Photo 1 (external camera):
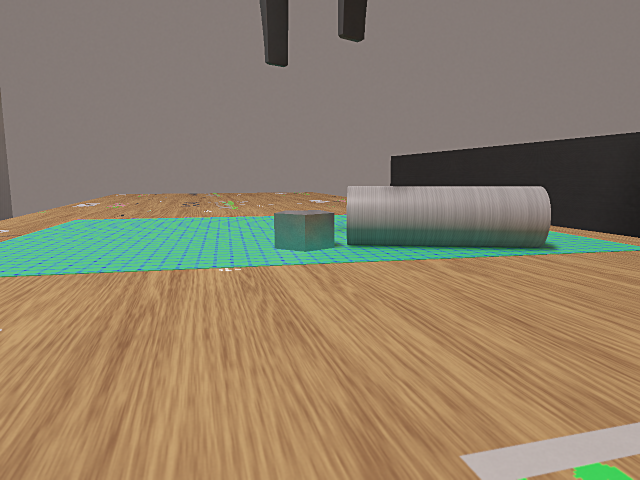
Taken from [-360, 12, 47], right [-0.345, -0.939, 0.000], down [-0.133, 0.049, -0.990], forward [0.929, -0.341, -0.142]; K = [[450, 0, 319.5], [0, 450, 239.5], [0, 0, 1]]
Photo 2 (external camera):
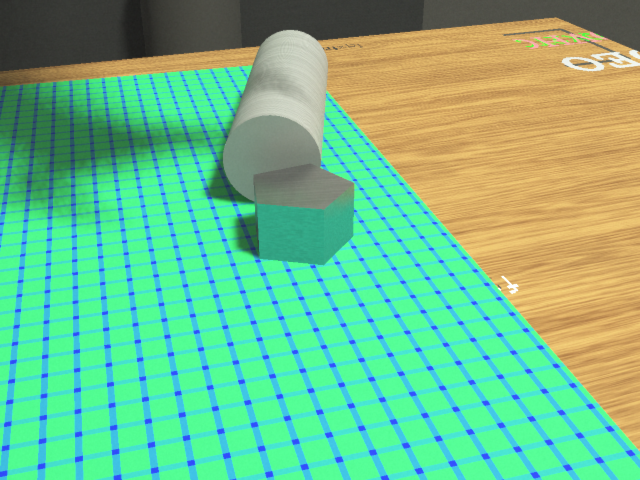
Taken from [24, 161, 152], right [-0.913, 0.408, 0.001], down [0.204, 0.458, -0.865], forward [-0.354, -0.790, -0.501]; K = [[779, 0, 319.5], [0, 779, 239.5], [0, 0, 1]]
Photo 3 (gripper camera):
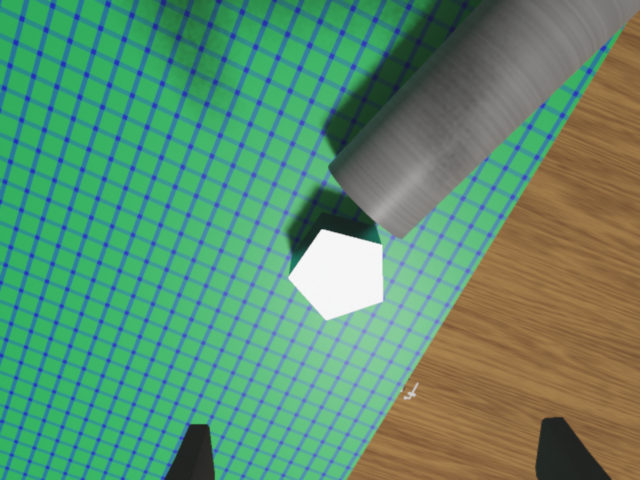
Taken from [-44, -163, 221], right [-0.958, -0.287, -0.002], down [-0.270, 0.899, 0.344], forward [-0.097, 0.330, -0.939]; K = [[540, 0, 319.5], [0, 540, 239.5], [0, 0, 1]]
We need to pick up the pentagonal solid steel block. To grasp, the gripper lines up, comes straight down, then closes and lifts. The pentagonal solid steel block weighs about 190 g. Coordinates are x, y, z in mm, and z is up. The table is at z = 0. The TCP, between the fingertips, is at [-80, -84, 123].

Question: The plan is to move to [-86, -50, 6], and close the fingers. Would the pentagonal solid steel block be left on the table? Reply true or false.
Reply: true
